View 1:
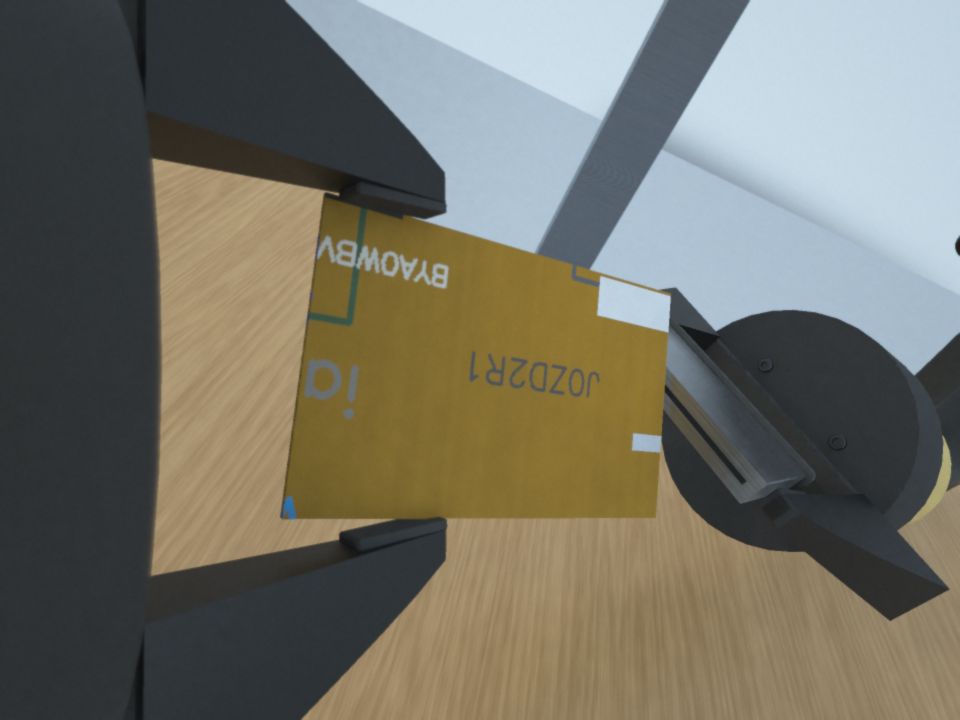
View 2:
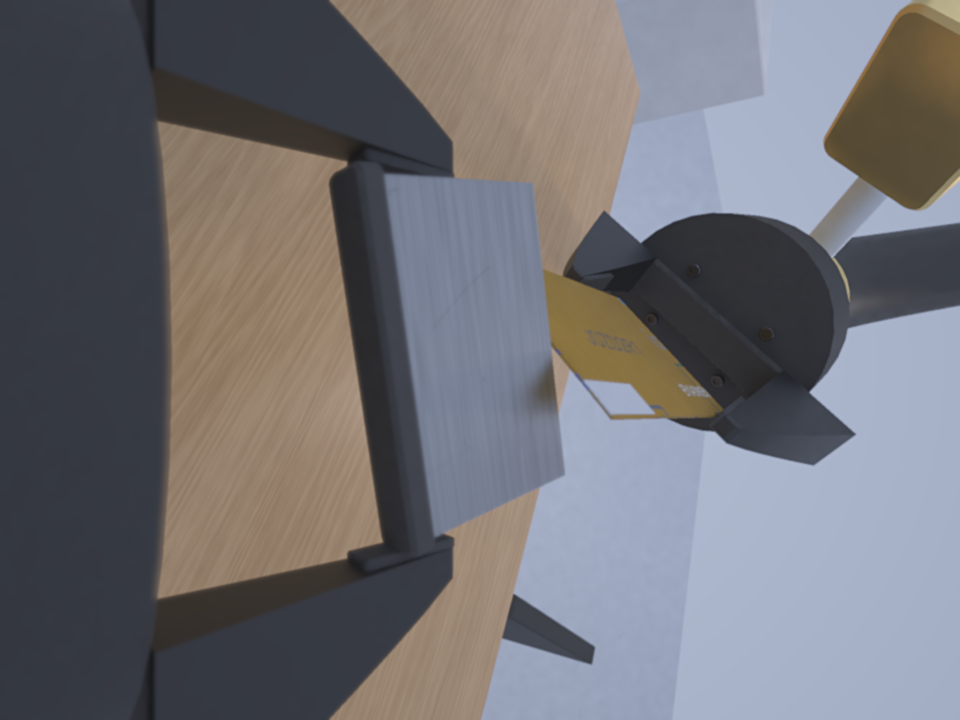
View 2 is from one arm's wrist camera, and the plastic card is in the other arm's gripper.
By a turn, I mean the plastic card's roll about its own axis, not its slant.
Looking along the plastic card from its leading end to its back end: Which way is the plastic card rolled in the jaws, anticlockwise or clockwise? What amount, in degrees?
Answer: Clockwise, 1.6 degrees
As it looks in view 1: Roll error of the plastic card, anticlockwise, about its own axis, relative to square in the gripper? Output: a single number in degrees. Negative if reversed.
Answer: 1.6
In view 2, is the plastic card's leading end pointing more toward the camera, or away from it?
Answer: Toward
